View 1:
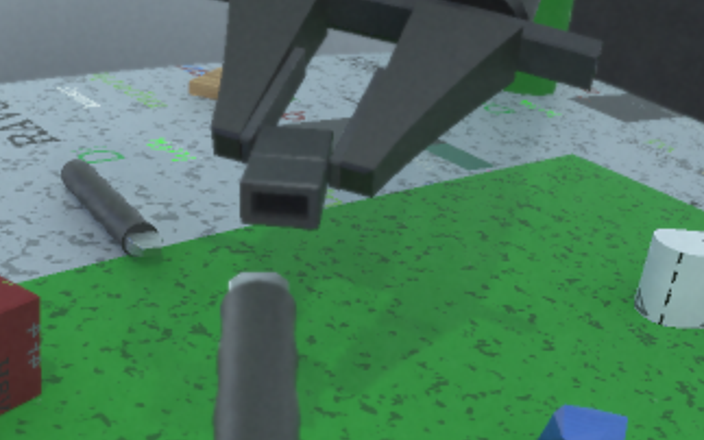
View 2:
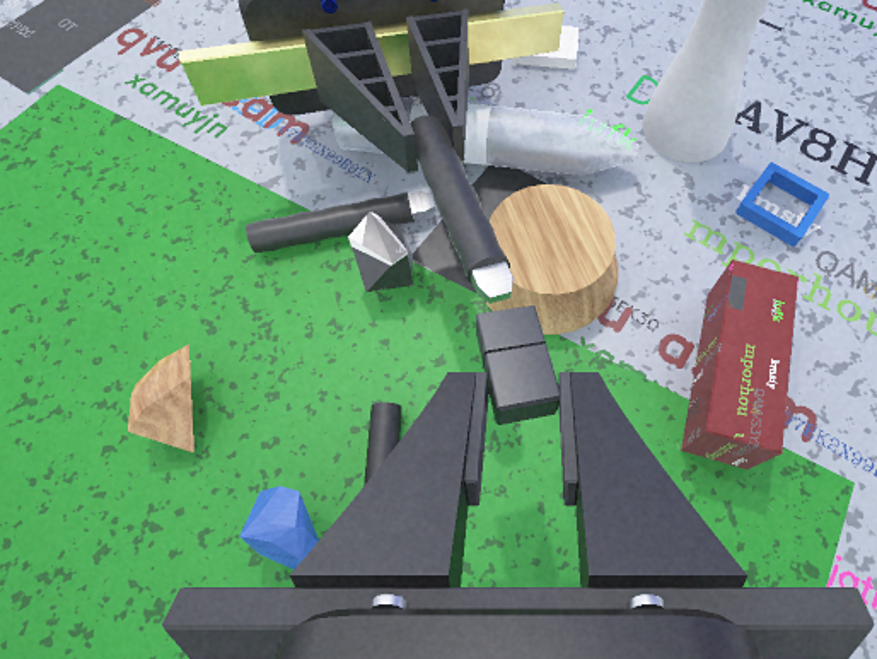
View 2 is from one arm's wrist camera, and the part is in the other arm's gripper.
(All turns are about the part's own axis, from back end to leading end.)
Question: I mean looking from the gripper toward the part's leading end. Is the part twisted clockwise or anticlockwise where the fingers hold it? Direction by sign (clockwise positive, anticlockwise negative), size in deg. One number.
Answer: 0

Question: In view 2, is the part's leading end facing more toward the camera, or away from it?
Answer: Toward
